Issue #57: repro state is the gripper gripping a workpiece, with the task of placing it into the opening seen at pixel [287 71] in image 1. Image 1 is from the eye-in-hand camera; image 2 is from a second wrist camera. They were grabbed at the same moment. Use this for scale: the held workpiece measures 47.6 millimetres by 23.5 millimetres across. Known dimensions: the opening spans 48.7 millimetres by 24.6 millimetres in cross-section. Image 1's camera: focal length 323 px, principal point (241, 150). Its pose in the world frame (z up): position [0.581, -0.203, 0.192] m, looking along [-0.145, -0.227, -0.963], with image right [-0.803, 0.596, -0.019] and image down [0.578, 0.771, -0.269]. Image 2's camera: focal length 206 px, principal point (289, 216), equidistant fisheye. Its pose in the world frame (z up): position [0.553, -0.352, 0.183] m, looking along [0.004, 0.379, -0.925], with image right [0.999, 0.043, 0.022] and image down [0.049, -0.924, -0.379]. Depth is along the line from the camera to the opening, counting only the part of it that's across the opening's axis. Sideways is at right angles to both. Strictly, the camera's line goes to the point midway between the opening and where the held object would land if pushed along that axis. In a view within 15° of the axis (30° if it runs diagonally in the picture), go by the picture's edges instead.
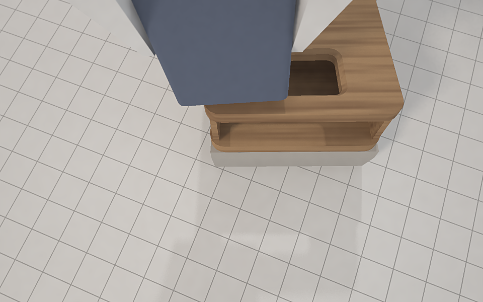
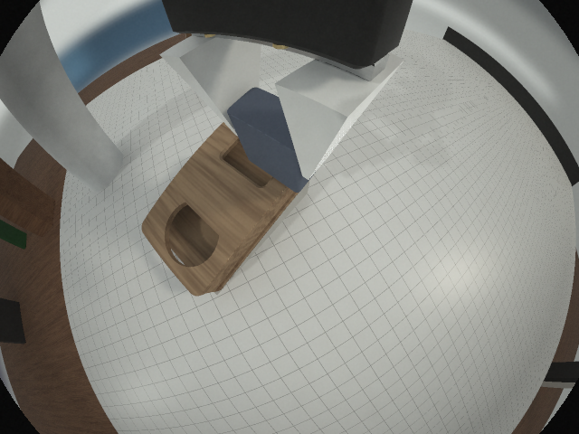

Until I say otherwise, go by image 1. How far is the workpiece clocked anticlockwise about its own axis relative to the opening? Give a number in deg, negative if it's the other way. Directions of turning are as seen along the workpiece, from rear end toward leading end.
1
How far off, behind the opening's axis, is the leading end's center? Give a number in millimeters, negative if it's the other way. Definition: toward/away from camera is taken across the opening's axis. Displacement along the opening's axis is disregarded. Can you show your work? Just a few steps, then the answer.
Image 1: leading end at (232, 81), opening at (287, 71)
Image 2: leading end at (281, 163), opening at (249, 159)
Let g be the gap along the axis, d the offset away from image 1's camera, and s the offset to the right in image 1
s ≈ -24.9 mm
In image 1 it looks -7.3 mm out along the axis: 0.66 g + 0.74 d + 0.09 s = -7.3
In image 2 it looks 18.0 mm across the axis (right is positive): -0.95 d - 0.3 s = 18.0
Solving: g = 4.8 mm, d = -11.1 mm
Answer: -11.1
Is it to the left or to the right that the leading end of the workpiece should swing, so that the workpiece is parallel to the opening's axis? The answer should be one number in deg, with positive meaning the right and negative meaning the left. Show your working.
Leading end at (232, 81)
30 mm back along its center line: (223, 29)
If it were straight, that would be at (228, 27)
The difference has a component of 5.0 px to the left
At about 2.78 px/mm, that's 5.0 / 2.78 = 1.8 mm
Its rear end leans asin(1.8 / 30) = 3° that way, so its leading end points to the right
Answer: -3
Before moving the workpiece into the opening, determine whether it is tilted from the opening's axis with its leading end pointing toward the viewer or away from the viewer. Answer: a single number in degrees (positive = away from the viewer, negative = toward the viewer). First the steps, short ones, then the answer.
Leading end at (232, 81)
30 mm back along its center line: (223, 29)
If it were straight, that would be at (228, 27)
The difference has a component of 2.2 px toward the viewer
At about 2.01 px/mm, that's 2.2 / 2.01 = 1.1 mm
Its rear end leans asin(1.1 / 30) = 2° that way, so its leading end points away from the viewer
Answer: 2
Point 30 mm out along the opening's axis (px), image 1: (296, 18)
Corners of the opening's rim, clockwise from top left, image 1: (235, 52), (336, 51), (344, 92), (235, 93)
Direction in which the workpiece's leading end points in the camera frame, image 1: [0.08, 0.43, 0.90]
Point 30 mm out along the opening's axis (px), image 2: (237, 137)
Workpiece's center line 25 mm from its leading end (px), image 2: (278, 145)
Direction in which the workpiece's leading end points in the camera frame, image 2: [0.04, 0.21, 0.98]
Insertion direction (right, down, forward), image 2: [0.11, 0.23, 0.97]
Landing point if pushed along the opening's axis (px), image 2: (282, 166)
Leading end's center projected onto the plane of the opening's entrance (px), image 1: (232, 88)
